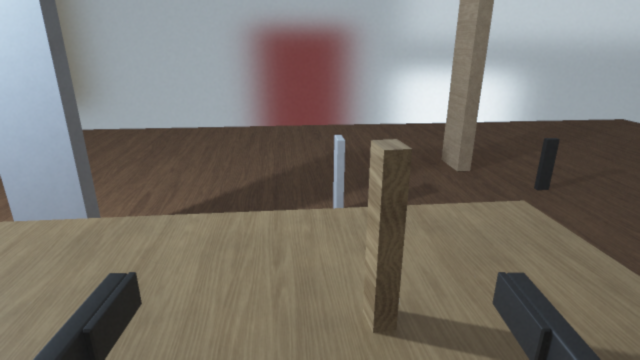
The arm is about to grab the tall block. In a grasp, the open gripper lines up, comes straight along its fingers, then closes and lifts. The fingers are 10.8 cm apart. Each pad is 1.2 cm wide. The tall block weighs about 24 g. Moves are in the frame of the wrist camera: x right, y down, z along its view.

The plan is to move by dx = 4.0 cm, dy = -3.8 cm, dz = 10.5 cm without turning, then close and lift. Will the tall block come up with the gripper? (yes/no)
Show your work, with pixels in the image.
Open fingertips: (294, 170) and (482, 170)
Their height above the table: 10.4 cm
Way in: clear.
The fingers overlap it by 1.4 cm from their tips.
Width at the pads: 1.7 cm
Once gripped, the pads press on it head-on.
Weight: about 24 g
Center of mass: (384, 239)
The pads can hold that.
Answer: yes

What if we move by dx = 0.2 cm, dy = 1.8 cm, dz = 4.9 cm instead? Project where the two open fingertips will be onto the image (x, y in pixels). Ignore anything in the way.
(198, 296) and (448, 296)

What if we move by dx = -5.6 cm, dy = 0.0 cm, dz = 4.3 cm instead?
(52, 258) and (313, 258)

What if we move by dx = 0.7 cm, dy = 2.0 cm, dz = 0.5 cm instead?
(169, 348) and (510, 347)

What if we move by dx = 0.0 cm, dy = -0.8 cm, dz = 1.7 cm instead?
(162, 251) and (472, 250)

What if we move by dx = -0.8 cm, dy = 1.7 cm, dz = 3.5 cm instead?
(160, 305) and (435, 305)

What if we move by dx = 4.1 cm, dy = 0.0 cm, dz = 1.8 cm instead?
(280, 273) and (587, 273)

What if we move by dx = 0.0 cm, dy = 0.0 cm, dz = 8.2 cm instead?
(213, 243) and (423, 243)

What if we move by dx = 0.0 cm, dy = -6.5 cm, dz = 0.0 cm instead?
(139, 75) and (494, 75)
